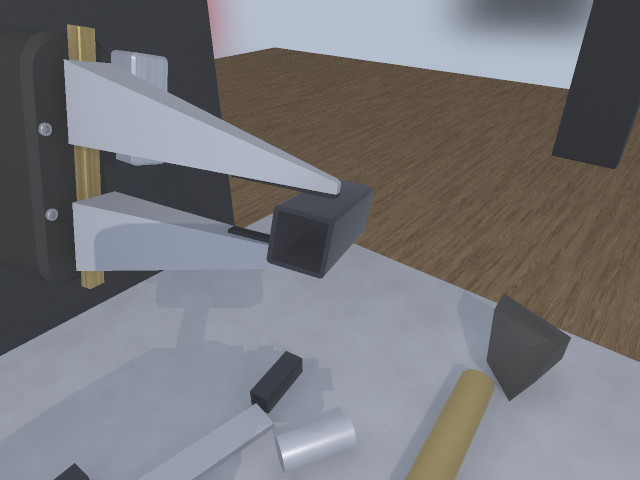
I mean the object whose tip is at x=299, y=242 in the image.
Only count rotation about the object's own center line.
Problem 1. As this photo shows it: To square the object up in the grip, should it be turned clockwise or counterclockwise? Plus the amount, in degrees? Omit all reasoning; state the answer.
Counterclockwise, 2.4°

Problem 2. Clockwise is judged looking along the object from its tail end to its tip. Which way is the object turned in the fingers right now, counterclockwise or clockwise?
Counterclockwise

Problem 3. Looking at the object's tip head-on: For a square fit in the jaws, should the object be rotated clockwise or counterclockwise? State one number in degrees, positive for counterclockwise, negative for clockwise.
2.4

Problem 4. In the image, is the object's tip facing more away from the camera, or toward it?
Toward
